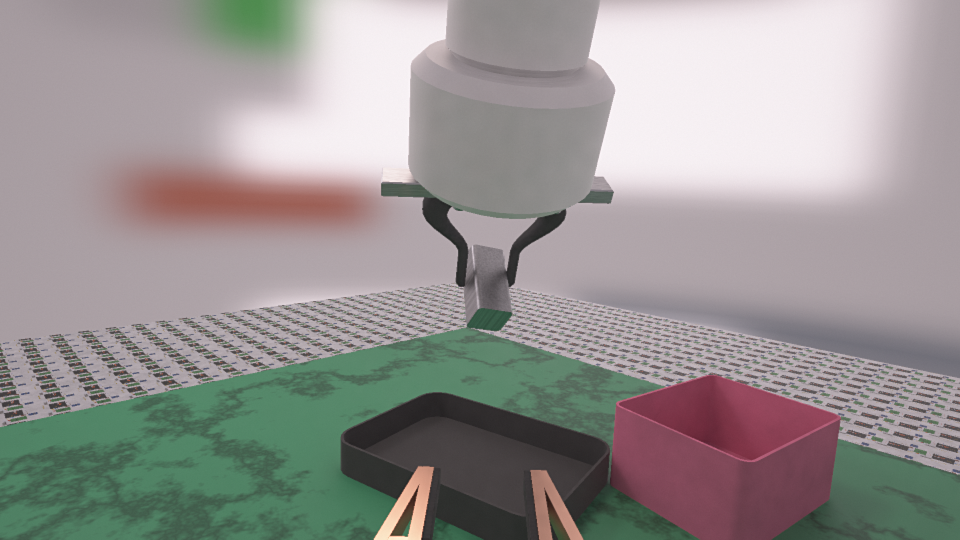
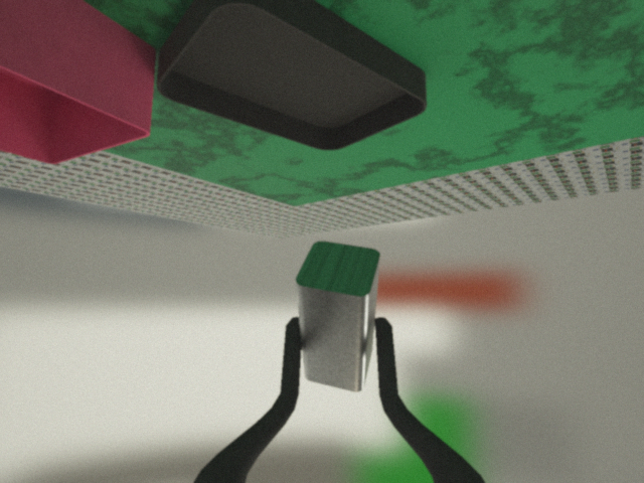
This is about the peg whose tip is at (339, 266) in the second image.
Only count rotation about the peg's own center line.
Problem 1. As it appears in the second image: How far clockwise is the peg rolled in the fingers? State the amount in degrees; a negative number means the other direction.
14.4
